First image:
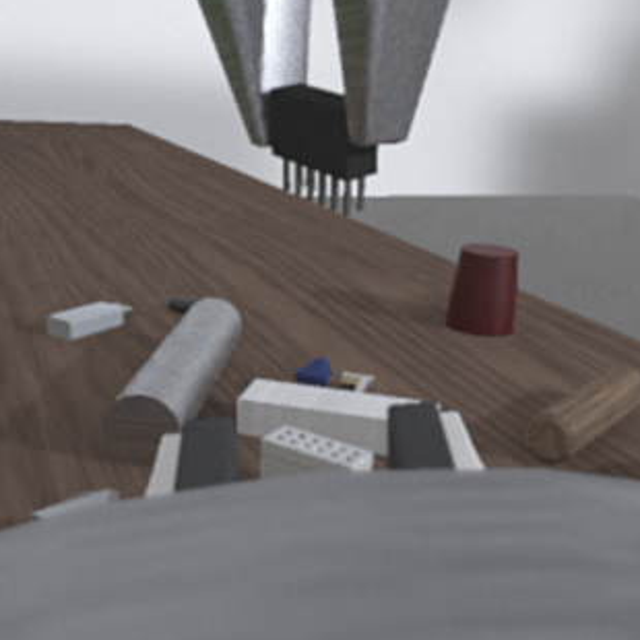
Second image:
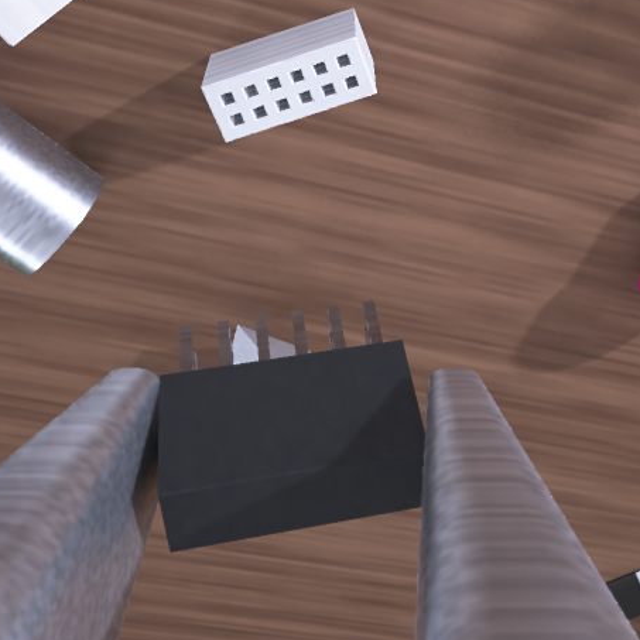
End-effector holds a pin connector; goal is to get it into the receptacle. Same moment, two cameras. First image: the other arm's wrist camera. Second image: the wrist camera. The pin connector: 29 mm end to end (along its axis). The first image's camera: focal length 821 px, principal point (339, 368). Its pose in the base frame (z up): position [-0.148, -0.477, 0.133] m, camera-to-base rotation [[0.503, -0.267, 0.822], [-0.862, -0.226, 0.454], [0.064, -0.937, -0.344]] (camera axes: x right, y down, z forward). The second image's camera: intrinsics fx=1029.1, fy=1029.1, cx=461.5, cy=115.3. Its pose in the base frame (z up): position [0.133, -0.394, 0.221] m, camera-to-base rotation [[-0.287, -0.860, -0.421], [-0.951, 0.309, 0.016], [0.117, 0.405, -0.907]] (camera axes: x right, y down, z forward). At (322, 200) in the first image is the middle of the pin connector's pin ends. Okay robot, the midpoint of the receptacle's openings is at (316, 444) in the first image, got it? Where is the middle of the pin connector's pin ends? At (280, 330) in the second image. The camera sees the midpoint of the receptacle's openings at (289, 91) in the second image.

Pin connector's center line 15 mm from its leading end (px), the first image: (322, 147)
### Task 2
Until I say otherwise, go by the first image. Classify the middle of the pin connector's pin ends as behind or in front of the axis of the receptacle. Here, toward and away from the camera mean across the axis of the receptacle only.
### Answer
In front
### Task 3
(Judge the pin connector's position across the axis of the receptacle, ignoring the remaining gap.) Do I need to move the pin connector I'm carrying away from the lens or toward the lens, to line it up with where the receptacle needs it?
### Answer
I need to move it away from the lens.
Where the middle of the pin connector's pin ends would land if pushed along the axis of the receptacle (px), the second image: (296, 110)
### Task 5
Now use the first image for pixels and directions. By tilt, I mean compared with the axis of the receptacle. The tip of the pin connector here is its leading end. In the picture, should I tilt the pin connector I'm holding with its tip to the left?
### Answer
Yes
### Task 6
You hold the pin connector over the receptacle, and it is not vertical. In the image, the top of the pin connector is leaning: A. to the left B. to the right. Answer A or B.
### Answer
A
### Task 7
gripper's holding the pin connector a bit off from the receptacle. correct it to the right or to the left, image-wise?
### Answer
to the right
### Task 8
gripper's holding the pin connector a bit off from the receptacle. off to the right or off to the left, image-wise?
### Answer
to the left
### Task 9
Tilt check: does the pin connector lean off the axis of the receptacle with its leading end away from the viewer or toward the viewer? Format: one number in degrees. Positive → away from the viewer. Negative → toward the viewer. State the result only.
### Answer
11.3
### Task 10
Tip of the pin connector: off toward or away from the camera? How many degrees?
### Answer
Away, 11.3°
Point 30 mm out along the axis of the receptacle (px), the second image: (284, 154)
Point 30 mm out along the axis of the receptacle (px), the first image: (322, 356)
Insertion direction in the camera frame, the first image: [-0.06, 0.94, 0.34]
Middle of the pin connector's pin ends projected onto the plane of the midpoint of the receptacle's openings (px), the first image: (308, 449)
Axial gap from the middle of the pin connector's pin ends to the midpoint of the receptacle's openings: 78.0 mm
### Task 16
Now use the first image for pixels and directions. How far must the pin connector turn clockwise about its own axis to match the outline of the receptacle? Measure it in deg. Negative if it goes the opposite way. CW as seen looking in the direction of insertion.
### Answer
-16.7
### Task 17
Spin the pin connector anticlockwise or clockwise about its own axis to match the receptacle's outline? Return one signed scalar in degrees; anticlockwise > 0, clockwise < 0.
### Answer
16.7
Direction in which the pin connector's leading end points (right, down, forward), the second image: [-0.22, -0.55, 0.81]
